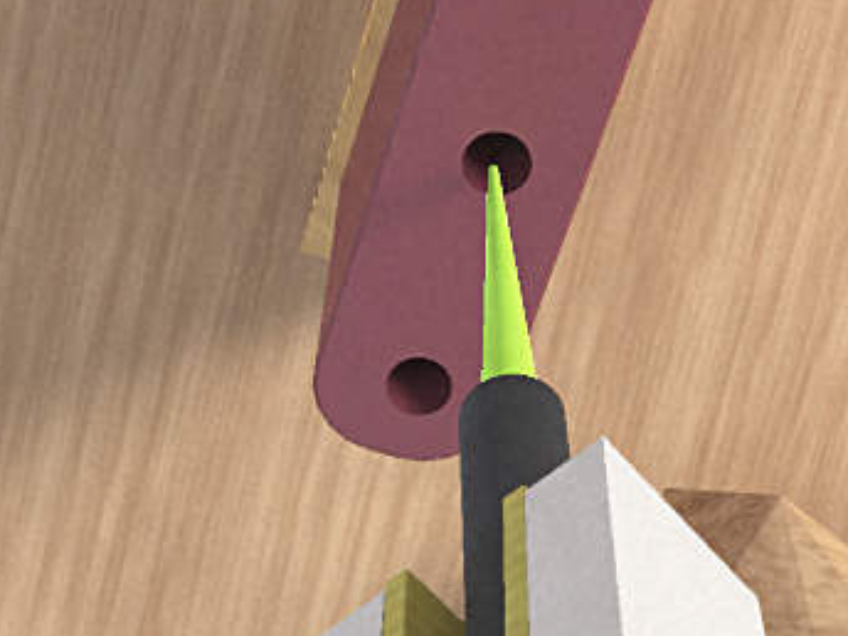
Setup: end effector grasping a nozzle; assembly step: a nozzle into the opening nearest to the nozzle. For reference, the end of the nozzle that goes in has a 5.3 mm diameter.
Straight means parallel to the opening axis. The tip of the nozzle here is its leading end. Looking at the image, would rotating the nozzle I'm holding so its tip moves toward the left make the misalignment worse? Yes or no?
Yes
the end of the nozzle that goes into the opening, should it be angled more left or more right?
right
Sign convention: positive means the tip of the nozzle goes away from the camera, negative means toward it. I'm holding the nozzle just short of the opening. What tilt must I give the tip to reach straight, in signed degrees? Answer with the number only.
2
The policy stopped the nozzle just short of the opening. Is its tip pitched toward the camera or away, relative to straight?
Its tip is pitched toward the camera.
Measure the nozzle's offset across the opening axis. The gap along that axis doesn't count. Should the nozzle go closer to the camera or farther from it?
Closer
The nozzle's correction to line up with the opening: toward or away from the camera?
Toward
